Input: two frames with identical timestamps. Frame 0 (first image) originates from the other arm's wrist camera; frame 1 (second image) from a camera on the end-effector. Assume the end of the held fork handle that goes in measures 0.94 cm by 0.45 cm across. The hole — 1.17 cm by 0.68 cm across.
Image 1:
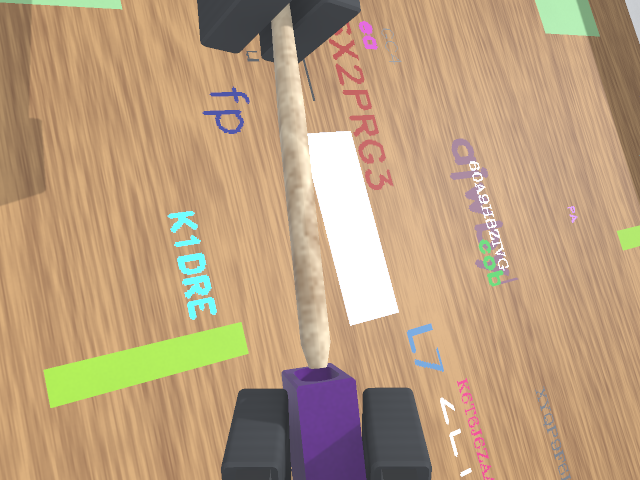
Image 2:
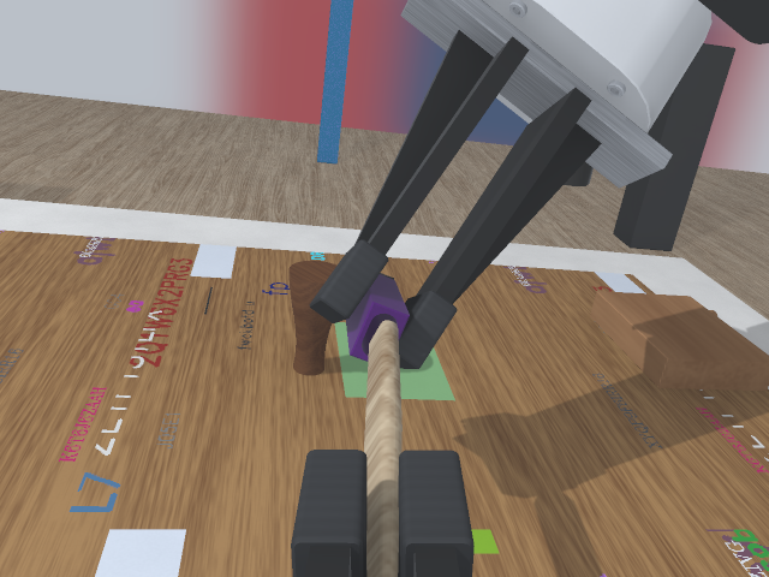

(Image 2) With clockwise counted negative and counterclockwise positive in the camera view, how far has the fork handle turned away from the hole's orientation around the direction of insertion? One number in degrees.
-5.1°

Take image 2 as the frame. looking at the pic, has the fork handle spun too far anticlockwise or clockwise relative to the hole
clockwise

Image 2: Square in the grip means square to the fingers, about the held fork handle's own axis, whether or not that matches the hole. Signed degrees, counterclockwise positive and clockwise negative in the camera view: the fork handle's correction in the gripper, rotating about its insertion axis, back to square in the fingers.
28.0°

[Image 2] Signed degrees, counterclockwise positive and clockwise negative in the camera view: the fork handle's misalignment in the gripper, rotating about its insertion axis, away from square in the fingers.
-28.0°

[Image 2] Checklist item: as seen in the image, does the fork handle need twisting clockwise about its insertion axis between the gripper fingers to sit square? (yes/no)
No

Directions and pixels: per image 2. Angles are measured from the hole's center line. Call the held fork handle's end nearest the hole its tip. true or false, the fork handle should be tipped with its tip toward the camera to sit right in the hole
false

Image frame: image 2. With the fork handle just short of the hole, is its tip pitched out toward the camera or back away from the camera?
Out toward the camera

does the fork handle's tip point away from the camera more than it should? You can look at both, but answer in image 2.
no

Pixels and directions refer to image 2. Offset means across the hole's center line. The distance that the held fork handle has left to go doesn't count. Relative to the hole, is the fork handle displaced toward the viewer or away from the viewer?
Toward the viewer

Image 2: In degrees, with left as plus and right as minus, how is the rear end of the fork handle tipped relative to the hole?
+6.6°

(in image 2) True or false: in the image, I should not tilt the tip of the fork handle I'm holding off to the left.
False

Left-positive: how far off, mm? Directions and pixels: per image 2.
-1.2 mm

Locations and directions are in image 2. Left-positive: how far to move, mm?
1.2 mm

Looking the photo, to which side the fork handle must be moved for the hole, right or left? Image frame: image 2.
Left
